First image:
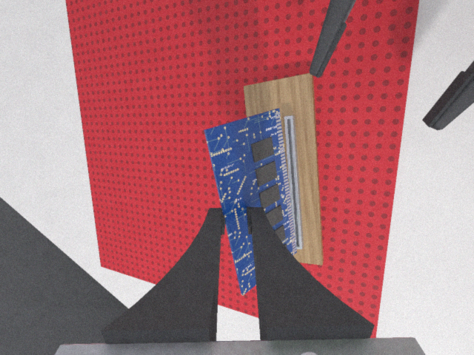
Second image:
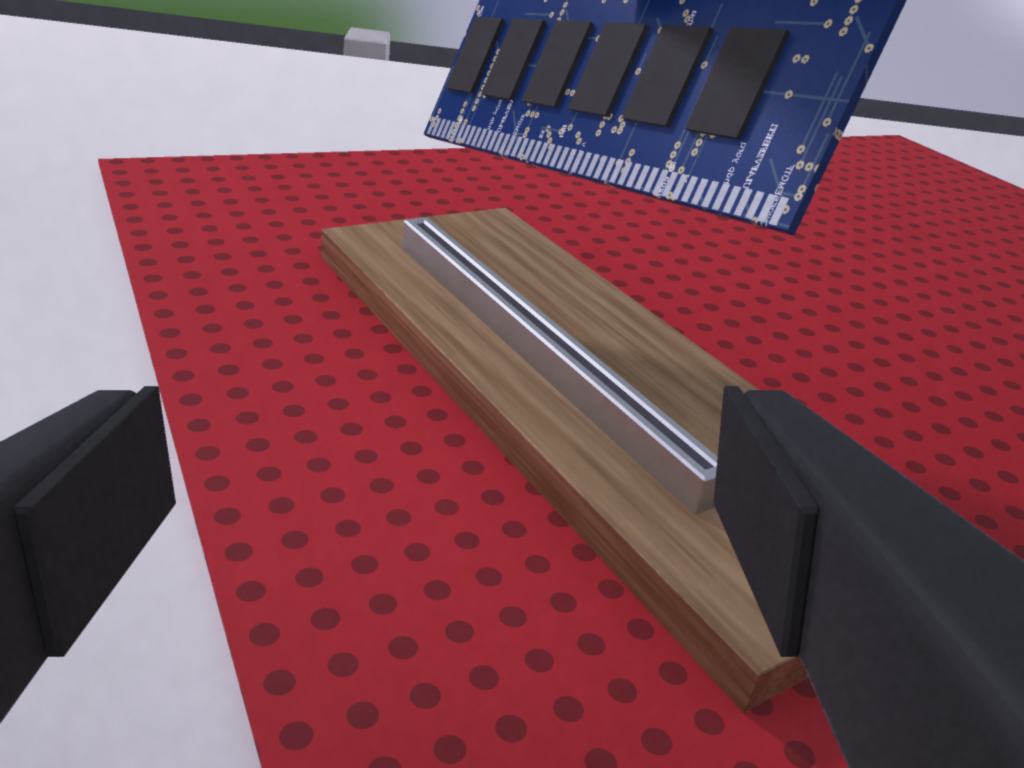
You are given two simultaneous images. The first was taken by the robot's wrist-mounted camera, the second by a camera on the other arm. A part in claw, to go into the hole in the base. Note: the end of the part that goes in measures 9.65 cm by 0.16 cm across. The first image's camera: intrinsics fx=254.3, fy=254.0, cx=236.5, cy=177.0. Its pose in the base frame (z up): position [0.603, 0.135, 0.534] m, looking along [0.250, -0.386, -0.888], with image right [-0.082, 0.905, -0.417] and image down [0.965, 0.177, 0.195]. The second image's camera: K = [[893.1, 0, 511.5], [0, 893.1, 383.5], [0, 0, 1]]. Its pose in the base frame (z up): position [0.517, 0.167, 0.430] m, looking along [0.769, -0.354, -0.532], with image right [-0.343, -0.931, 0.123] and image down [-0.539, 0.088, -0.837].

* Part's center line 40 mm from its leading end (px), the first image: [239, 215]
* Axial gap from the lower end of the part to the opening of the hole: 32 mm
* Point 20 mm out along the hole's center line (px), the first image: [286, 192]
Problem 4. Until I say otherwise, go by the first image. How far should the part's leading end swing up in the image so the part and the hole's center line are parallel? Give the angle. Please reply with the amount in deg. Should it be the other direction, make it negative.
-13
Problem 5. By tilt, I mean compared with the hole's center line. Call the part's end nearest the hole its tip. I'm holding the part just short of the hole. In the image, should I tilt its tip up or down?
Down
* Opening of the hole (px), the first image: [293, 185]
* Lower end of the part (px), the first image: [288, 187]
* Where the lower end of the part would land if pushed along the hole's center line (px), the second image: [535, 338]
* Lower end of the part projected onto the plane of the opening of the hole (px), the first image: [298, 177]
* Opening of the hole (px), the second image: [537, 320]
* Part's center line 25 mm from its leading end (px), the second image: [625, 27]
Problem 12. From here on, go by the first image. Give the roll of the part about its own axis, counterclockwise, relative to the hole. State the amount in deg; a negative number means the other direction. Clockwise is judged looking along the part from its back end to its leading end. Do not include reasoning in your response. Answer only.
-3
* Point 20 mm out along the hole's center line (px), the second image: [552, 221]
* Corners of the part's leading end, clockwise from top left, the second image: [428, 136], [771, 227], [778, 232], [434, 139]
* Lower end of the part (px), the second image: [561, 172]
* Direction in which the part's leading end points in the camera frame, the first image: [0.76, -0.35, 0.55]
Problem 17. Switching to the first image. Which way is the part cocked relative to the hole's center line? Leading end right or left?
Right
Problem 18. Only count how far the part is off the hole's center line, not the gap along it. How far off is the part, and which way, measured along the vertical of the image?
6 mm toward the top
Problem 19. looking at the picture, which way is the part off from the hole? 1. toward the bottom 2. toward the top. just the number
2
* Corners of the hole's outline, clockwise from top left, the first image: [287, 122], [290, 121], [298, 244], [296, 244]
